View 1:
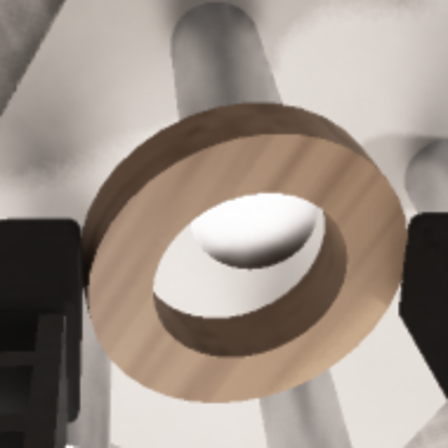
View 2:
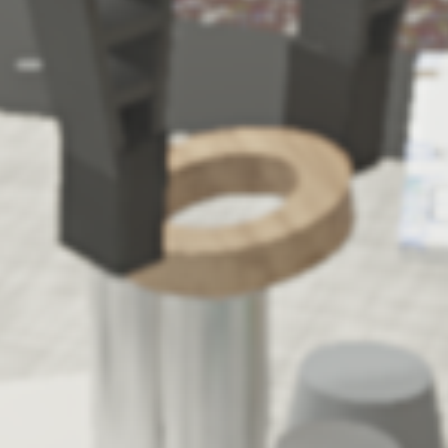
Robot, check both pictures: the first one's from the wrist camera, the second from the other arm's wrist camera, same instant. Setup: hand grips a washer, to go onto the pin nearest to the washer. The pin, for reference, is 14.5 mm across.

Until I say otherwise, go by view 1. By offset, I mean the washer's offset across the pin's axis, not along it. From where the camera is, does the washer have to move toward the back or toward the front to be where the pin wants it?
back

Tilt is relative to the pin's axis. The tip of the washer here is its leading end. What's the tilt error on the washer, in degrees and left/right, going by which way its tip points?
9° left

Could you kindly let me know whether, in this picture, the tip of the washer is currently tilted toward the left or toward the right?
The tip is tilted toward the left.

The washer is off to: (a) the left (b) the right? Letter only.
a

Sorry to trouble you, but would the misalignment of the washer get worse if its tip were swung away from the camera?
No
